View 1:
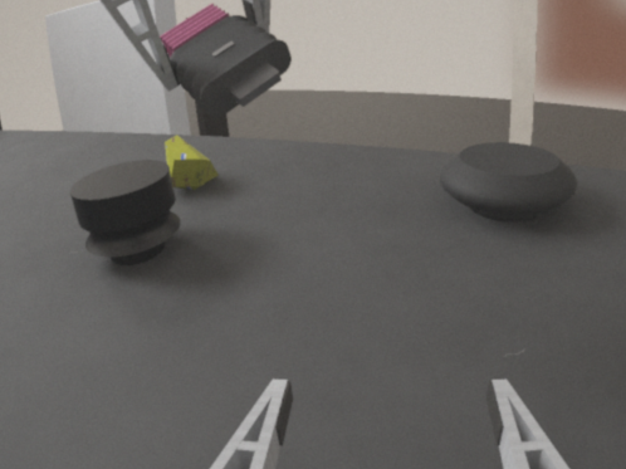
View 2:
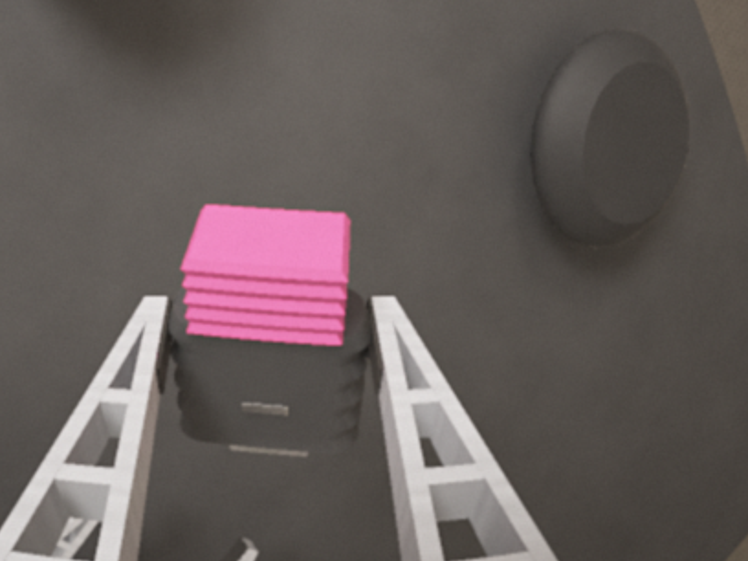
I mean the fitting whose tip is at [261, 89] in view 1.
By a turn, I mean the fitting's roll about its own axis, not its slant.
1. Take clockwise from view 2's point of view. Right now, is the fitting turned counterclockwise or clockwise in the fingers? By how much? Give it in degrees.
clockwise, 7 degrees
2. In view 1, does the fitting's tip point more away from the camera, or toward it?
toward
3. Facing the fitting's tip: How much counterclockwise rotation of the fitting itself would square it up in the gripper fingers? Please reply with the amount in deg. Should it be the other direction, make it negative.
-7
